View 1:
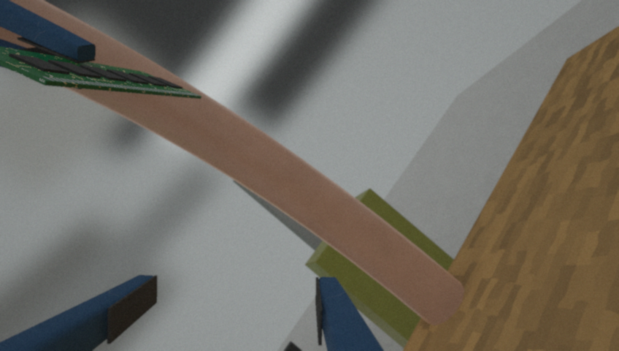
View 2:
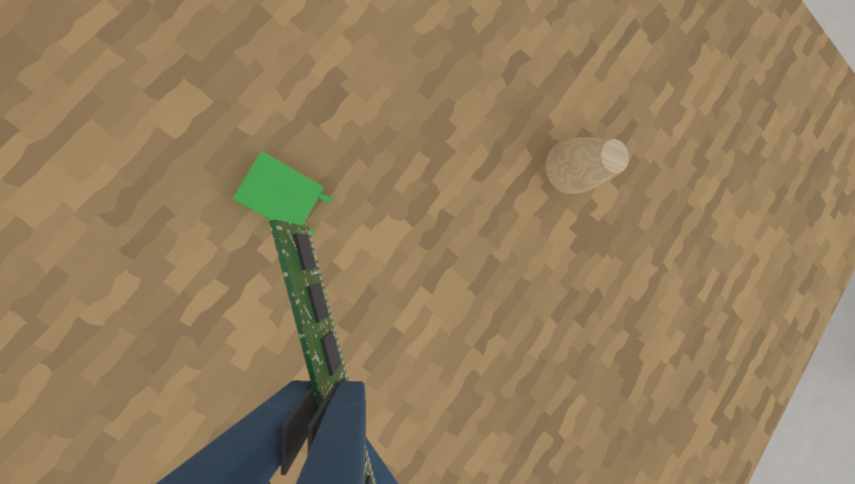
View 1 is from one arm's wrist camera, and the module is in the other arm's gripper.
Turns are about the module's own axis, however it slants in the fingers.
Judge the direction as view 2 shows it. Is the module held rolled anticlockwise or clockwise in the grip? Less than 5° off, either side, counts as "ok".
anticlockwise
